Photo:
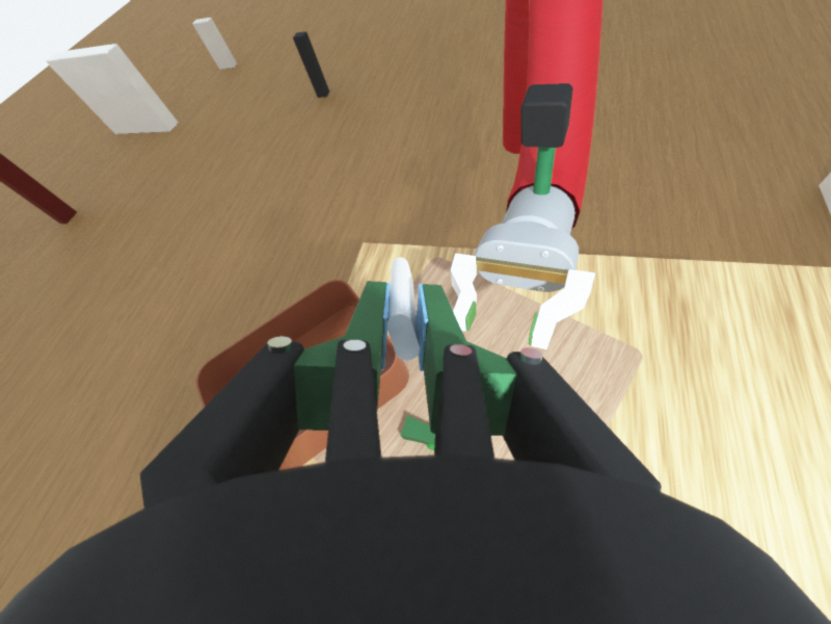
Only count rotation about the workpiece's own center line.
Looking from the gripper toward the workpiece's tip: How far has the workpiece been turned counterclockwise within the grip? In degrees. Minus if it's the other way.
+19
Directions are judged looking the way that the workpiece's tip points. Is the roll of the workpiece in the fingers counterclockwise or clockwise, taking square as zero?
counterclockwise
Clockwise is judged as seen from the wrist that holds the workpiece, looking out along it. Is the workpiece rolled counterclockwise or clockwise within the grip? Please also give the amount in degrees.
counterclockwise, 19°
